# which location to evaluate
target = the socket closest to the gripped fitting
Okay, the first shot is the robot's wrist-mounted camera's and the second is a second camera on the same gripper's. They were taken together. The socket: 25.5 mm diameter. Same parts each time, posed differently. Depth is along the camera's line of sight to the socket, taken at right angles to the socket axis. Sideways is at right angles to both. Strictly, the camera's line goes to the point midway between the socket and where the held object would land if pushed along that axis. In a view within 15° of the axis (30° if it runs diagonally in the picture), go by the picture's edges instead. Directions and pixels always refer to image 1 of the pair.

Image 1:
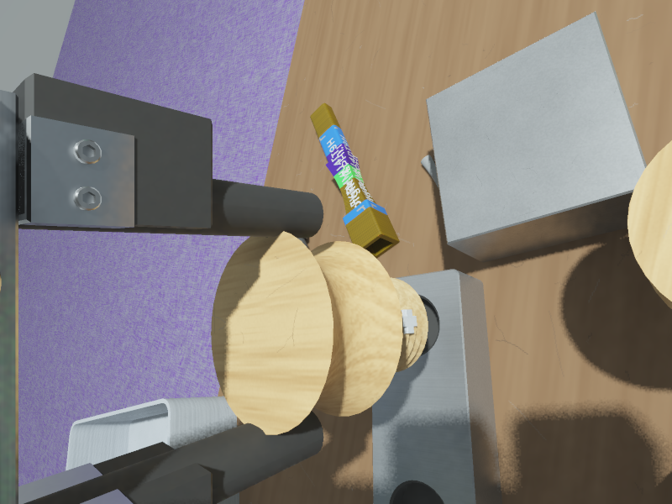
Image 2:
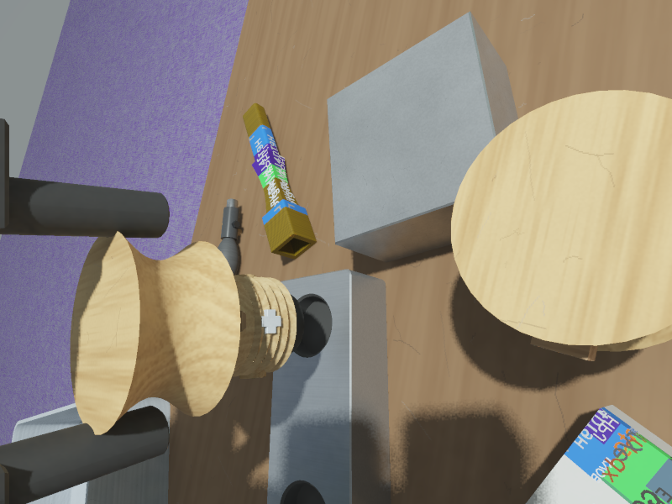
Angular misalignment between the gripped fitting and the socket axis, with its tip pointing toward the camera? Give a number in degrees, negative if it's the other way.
3.1
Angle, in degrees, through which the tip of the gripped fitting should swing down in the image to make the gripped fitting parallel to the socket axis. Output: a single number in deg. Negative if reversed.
6.7
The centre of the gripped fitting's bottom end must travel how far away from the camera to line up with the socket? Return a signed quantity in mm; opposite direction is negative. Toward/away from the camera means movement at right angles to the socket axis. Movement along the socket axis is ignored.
9.0
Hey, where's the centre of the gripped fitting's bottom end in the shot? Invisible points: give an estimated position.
[401, 323]
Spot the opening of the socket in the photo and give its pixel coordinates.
[410, 325]
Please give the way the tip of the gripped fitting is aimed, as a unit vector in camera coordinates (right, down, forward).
[0.70, 0.10, 0.71]

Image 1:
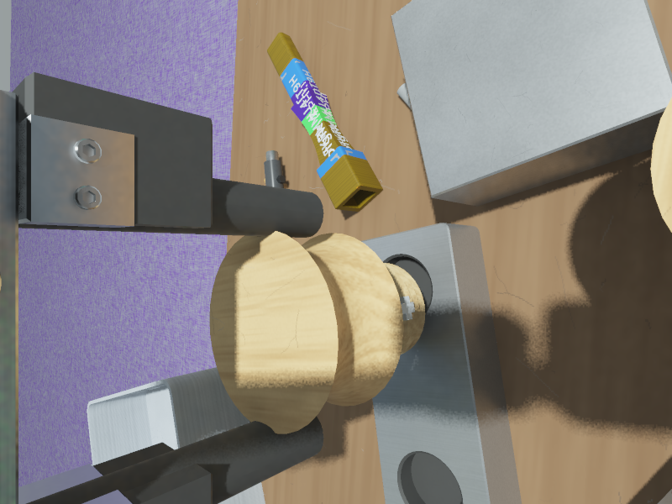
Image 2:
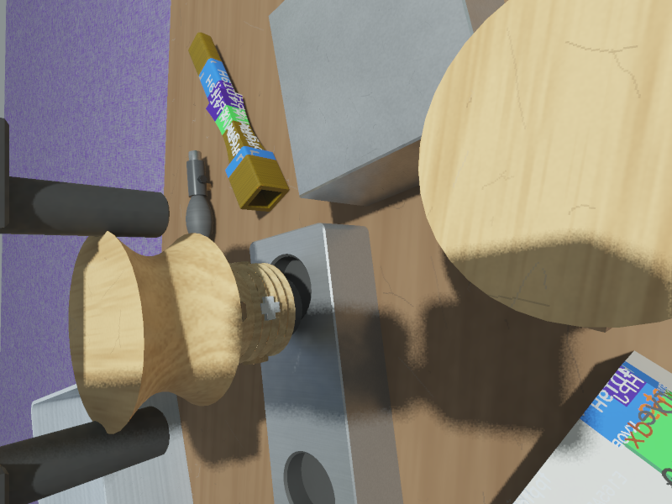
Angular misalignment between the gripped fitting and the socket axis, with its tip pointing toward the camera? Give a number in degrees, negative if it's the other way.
0.0
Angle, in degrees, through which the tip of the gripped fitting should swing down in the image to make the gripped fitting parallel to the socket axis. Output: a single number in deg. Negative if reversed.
0.0
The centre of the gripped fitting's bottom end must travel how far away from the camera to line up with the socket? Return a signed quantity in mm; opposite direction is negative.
-1.4
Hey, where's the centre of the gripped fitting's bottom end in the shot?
[397, 307]
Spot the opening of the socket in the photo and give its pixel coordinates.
[401, 289]
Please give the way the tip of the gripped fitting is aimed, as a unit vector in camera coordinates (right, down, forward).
[0.67, 0.00, 0.74]

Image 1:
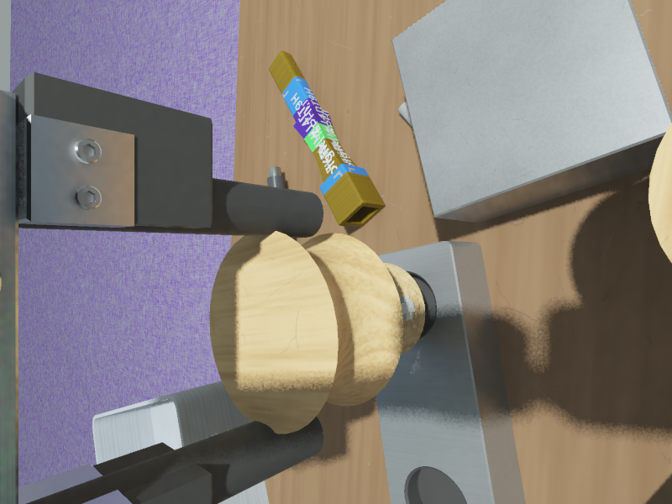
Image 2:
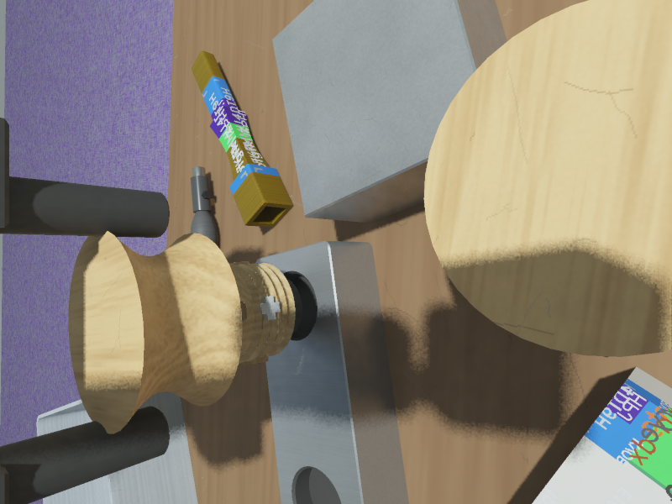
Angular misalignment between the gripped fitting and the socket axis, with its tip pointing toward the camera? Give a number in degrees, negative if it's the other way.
0.0
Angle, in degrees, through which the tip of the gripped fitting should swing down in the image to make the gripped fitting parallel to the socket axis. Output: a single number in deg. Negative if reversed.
0.0
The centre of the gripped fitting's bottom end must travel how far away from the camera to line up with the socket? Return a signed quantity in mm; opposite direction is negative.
0.0
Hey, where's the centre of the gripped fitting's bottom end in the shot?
[397, 307]
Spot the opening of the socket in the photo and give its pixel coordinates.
[405, 305]
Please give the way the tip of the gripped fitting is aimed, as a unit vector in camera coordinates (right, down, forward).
[0.67, 0.00, 0.74]

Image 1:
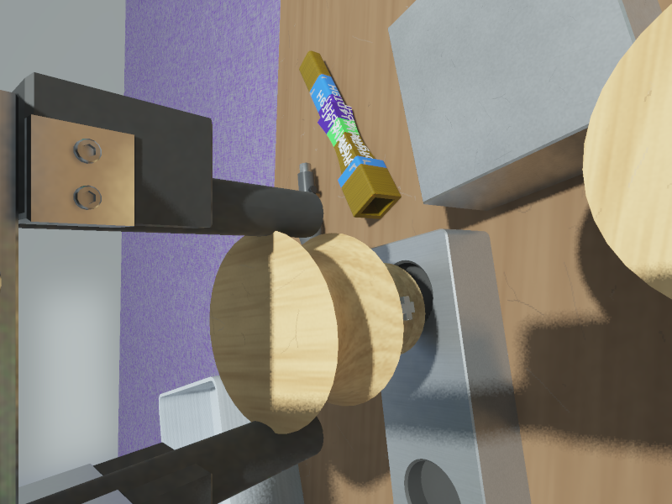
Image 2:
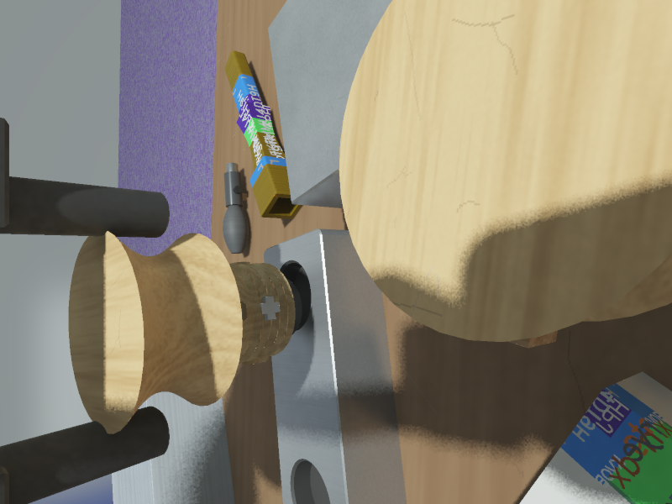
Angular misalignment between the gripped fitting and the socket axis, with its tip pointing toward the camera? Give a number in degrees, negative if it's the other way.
-11.0
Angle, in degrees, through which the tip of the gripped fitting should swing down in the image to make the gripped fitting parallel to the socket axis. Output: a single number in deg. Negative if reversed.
2.0
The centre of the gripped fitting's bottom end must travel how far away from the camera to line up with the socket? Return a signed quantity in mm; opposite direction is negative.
-0.8
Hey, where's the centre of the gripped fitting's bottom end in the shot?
[397, 307]
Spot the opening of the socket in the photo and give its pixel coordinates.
[405, 295]
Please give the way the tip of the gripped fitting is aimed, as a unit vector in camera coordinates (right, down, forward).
[0.67, 0.00, 0.74]

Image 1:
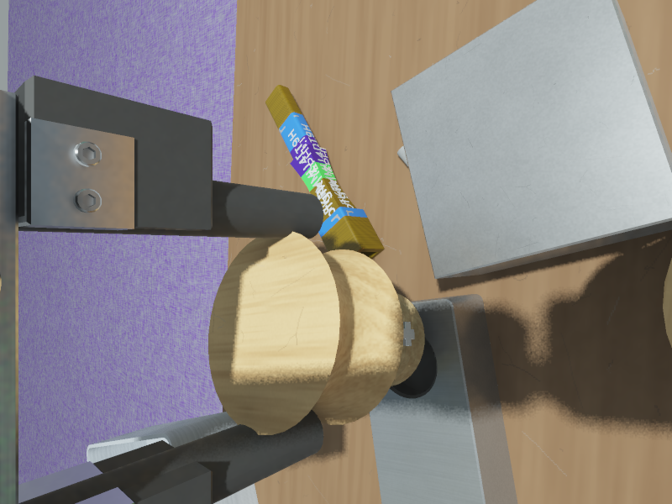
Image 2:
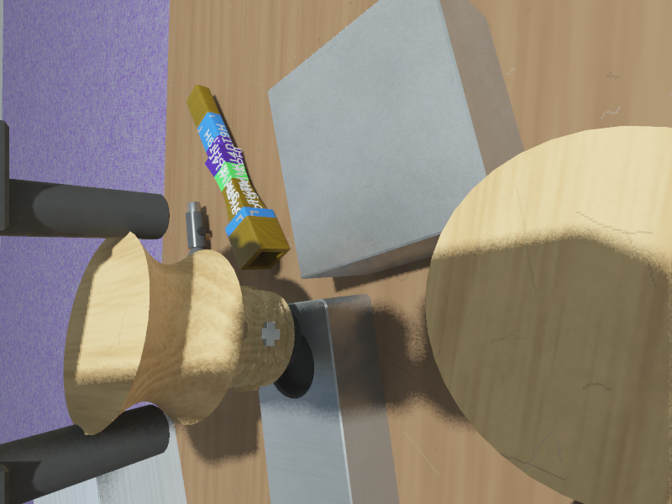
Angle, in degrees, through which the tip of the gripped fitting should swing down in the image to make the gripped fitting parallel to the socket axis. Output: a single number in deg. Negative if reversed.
-10.7
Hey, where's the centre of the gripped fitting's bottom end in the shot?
[396, 339]
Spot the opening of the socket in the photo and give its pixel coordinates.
[405, 361]
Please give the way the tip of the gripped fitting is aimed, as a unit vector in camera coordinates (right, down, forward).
[0.66, 0.20, 0.72]

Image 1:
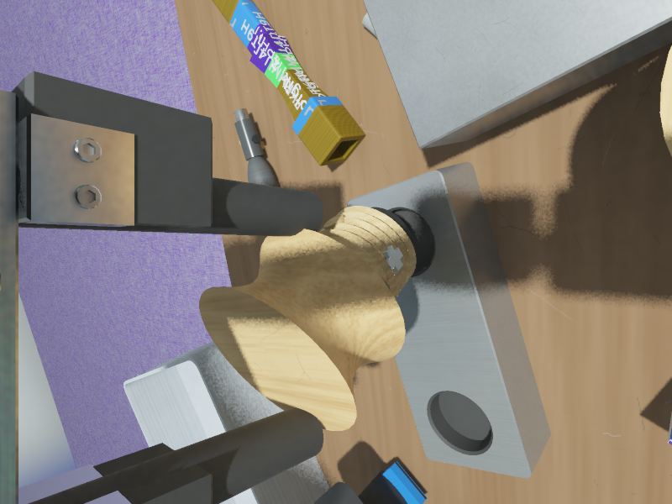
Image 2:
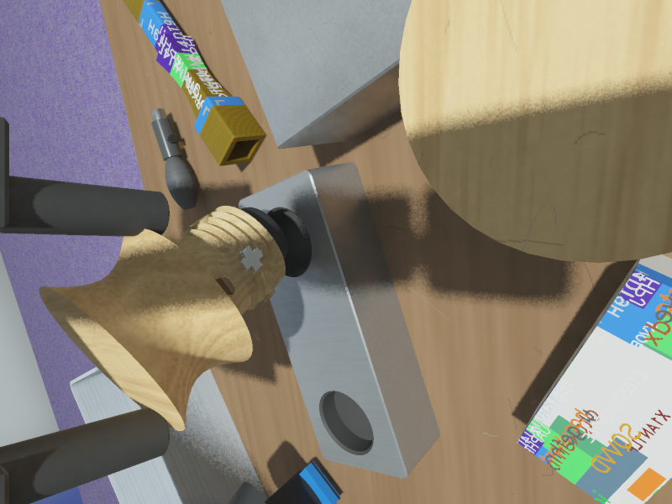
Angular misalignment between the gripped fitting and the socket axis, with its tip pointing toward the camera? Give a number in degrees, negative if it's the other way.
6.9
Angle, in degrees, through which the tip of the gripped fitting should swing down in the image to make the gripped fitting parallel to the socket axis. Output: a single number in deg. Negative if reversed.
19.1
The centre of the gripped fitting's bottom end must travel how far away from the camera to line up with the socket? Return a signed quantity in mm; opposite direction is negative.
-0.9
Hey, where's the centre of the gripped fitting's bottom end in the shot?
[383, 233]
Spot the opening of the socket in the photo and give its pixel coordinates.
[402, 242]
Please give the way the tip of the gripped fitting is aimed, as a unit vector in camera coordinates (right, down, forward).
[0.55, -0.58, 0.60]
